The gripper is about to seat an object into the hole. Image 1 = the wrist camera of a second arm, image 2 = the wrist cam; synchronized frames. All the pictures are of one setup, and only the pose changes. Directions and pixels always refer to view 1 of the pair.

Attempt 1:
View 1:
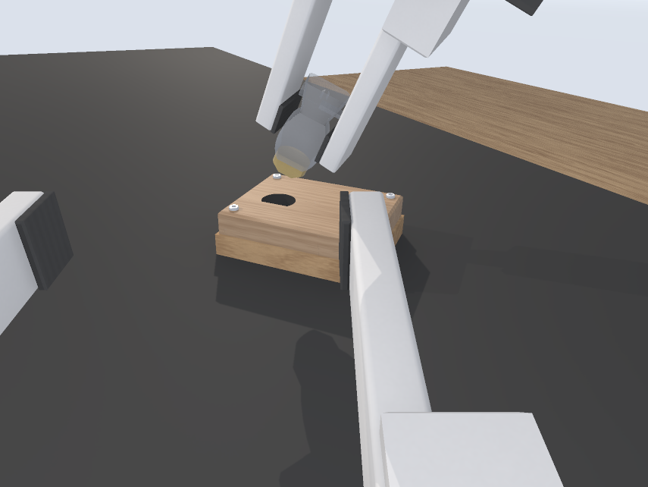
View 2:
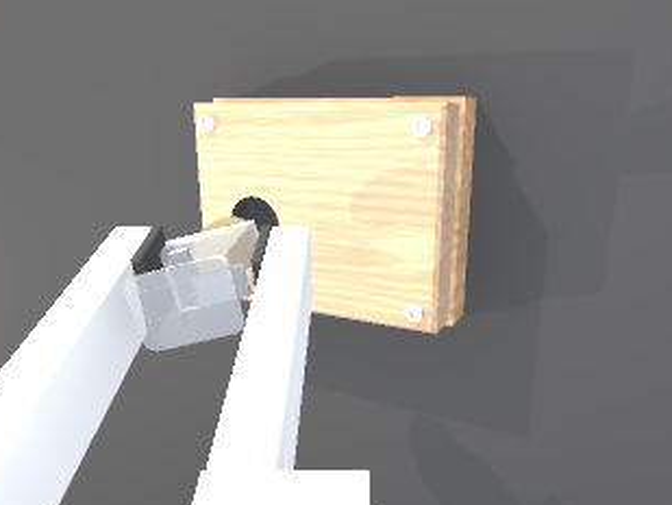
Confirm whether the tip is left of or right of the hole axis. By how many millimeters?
3.6 mm right

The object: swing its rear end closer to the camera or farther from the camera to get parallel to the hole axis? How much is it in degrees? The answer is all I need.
12° farther

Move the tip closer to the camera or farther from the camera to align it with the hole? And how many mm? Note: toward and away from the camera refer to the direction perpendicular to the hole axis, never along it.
3.5 mm farther

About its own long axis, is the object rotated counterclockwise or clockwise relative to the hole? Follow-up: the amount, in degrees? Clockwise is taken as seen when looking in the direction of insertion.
14° counterclockwise
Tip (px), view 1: [285, 172]

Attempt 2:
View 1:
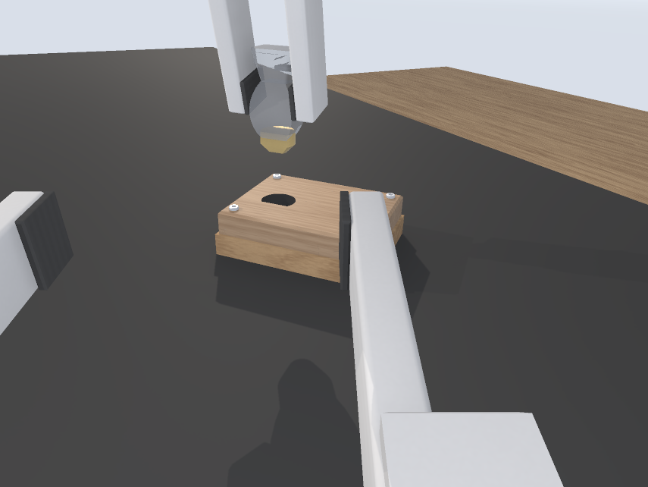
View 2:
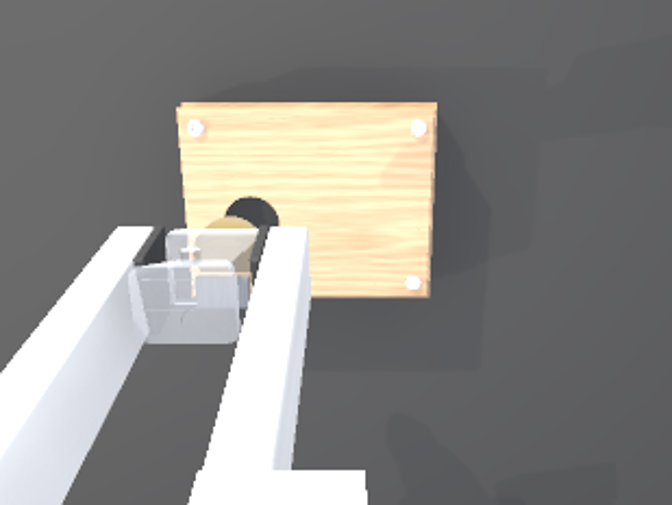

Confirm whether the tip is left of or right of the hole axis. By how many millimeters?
0.0 mm

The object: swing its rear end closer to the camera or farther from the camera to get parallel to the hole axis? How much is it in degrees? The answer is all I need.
0°

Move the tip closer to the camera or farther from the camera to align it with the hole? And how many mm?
0.0 mm

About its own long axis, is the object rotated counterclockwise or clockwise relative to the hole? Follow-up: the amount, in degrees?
0°
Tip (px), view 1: [278, 151]

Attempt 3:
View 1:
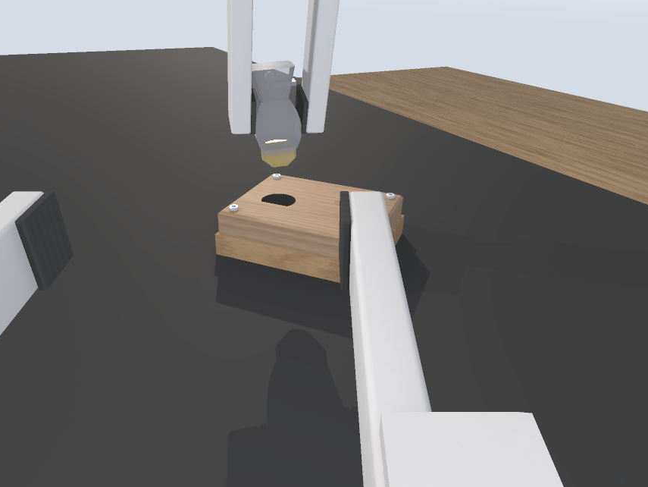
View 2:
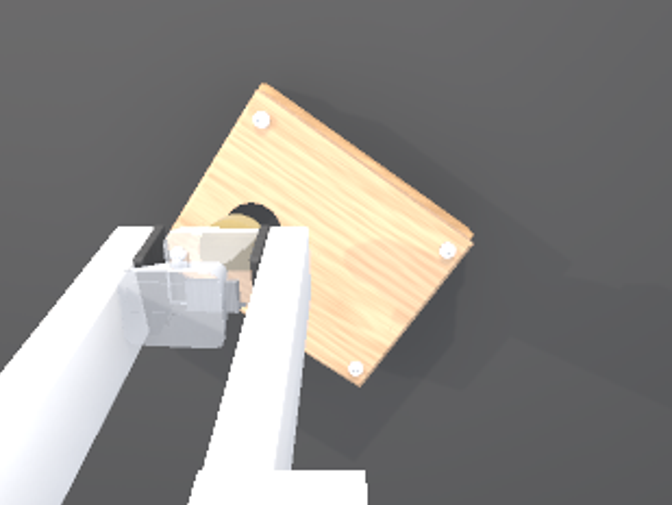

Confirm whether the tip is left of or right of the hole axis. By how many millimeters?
0.7 mm right

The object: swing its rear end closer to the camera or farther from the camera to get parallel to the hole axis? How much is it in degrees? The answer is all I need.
2° farther

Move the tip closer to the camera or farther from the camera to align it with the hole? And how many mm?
1.6 mm closer

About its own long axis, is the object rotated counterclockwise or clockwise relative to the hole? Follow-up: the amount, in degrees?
35° counterclockwise
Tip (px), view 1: [279, 164]
